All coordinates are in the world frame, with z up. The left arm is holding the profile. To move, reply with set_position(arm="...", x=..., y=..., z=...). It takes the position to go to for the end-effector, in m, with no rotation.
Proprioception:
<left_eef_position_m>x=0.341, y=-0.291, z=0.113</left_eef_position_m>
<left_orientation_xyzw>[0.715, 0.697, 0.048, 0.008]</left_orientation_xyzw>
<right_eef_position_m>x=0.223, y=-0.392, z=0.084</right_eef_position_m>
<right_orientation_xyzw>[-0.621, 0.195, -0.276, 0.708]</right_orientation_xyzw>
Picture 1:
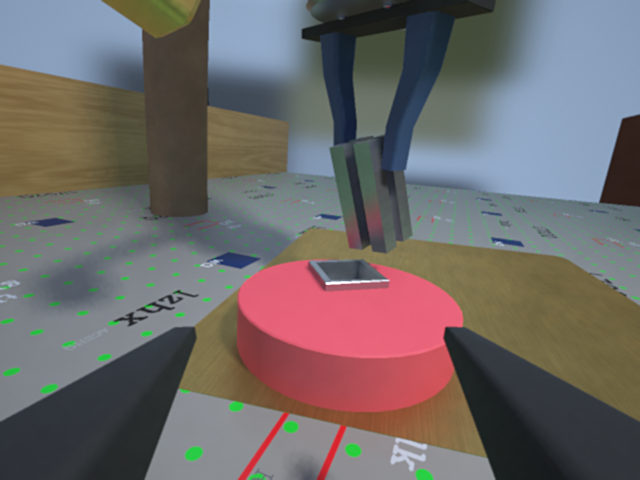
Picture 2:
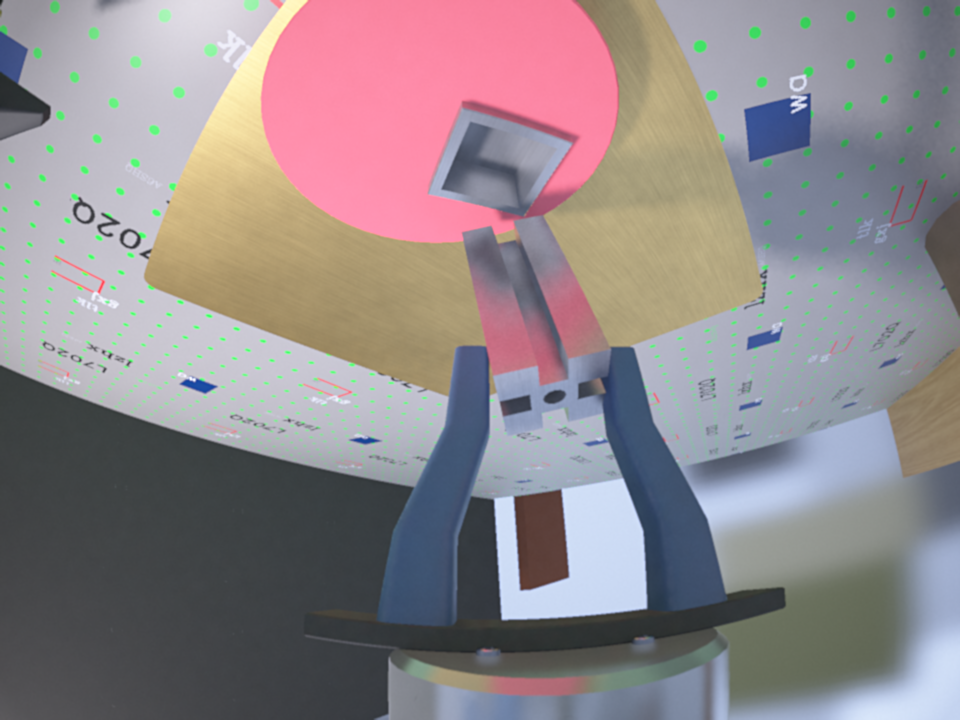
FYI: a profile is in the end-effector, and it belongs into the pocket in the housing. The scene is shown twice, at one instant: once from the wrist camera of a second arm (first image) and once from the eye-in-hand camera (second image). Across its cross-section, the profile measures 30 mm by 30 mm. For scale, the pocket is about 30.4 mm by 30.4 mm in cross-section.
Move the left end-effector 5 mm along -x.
set_position(arm="left", x=0.336, y=-0.291, z=0.113)
